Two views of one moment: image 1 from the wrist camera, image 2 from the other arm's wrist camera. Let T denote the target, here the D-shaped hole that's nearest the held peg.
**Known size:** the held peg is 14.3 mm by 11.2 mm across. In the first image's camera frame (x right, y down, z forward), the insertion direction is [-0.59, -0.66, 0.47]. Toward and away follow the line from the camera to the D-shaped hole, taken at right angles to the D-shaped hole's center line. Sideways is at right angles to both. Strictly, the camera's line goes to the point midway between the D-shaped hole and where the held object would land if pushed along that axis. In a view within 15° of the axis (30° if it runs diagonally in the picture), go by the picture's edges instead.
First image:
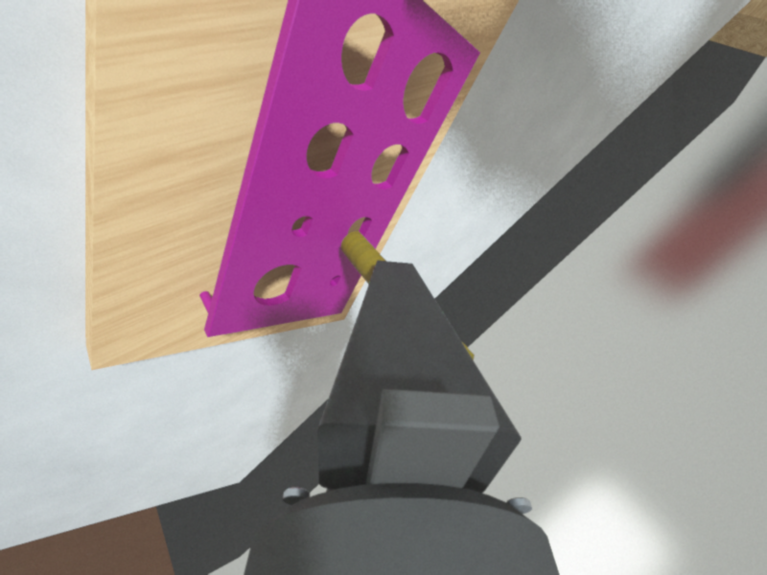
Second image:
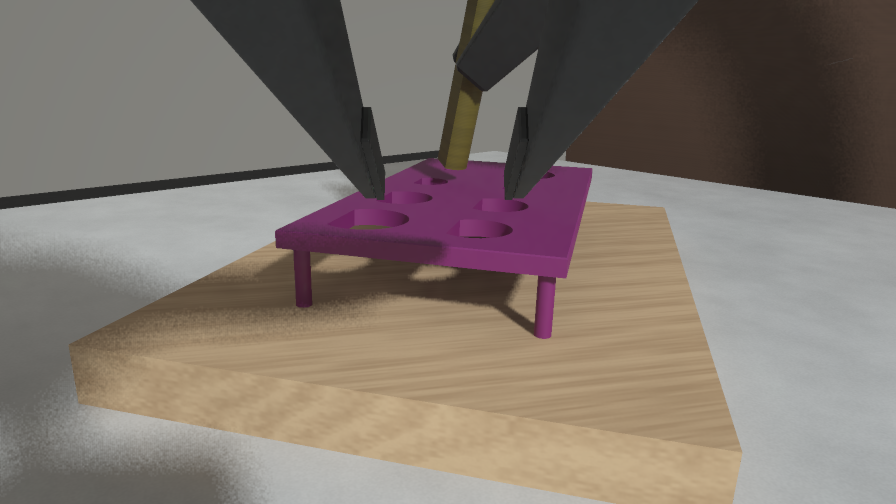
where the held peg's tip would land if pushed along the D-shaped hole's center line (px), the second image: (449, 181)
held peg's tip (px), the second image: (450, 164)
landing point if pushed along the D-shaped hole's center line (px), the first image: (346, 235)
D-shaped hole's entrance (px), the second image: (429, 181)
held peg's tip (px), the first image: (353, 243)
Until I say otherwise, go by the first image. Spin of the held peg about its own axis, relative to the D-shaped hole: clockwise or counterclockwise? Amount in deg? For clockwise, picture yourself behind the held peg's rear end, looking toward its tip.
counterclockwise, 32.3 degrees
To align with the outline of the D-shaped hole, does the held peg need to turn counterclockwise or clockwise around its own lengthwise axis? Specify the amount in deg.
clockwise, 32.3 degrees
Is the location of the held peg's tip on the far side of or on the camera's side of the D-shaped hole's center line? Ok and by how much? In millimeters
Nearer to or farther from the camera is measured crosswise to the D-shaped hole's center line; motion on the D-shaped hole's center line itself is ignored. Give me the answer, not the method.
camera's side, 4.9 mm
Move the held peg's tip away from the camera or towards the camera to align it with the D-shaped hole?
away
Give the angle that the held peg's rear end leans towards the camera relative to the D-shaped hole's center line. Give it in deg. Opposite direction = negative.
12.8
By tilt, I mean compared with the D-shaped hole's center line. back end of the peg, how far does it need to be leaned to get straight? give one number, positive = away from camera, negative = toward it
+12.8°
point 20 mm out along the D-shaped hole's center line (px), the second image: (429, 133)
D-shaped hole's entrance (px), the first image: (360, 229)
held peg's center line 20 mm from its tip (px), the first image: (371, 264)
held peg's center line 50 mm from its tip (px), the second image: (474, 42)
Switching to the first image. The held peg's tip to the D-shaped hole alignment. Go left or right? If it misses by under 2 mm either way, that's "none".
right
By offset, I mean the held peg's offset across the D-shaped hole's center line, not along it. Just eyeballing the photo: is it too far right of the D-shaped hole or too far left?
It's too far left.
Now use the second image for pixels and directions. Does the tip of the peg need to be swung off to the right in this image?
Yes.
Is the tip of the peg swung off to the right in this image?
No.
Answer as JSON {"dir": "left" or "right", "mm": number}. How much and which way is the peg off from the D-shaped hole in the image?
{"dir": "right", "mm": 8.8}
